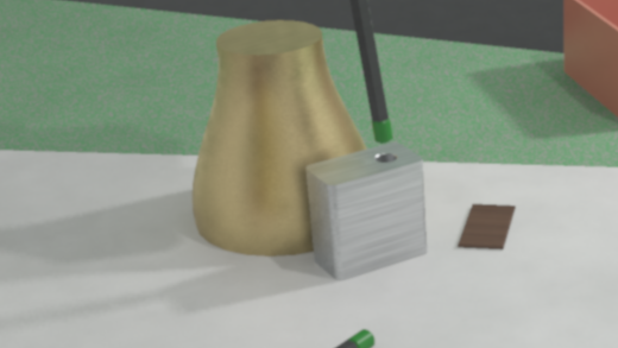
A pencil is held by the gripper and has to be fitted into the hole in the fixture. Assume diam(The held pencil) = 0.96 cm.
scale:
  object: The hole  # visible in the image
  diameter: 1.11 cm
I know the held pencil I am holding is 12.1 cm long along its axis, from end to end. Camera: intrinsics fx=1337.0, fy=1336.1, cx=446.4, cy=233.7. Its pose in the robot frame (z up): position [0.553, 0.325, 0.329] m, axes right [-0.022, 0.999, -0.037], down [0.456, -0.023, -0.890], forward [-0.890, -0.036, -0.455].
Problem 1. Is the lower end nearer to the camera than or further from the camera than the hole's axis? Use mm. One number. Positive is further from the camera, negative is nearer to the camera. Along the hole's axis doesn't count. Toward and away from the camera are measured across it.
0.0
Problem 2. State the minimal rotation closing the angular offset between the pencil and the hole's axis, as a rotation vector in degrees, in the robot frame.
[-6, -1, 0]
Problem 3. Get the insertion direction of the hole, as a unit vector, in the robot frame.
[0.00, 0.00, -1.00]
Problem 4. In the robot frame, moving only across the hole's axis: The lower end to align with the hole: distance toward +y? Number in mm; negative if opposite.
0.3
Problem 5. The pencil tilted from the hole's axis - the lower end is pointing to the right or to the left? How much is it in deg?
Right, 6 deg
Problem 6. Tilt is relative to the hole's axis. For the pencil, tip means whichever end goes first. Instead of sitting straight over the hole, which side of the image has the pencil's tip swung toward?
Right
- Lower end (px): (384, 140)
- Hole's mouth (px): (385, 157)
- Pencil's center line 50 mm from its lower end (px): (367, 47)
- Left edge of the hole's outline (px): (375, 158)
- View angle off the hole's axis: 66 deg
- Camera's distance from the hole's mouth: 68.6 cm
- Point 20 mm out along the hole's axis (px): (383, 121)
